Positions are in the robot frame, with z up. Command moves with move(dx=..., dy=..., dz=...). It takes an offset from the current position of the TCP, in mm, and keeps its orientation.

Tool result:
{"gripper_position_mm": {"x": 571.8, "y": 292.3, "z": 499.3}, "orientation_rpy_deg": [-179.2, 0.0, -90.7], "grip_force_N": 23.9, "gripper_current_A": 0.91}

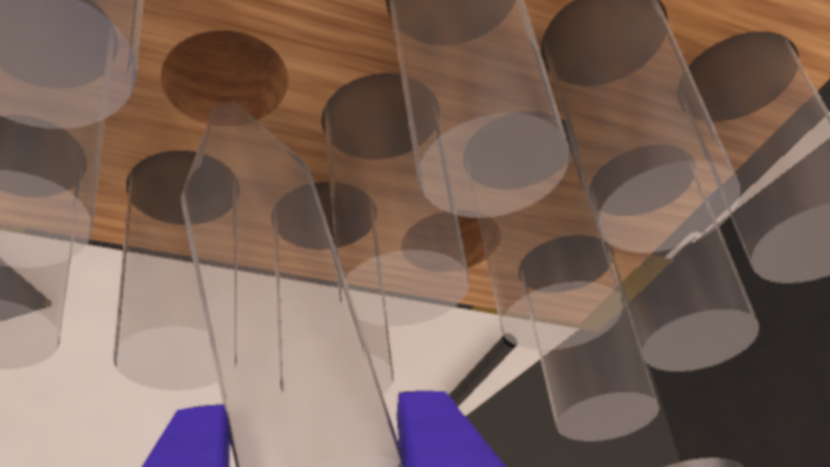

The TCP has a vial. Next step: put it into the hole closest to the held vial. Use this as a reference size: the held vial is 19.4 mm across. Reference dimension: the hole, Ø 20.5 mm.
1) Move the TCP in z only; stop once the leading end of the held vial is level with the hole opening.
move(dx=0.0, dy=0.0, dz=-7.1)

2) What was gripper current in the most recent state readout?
0.91 A

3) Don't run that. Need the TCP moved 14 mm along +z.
move(dx=0.0, dy=0.0, dz=14.0)
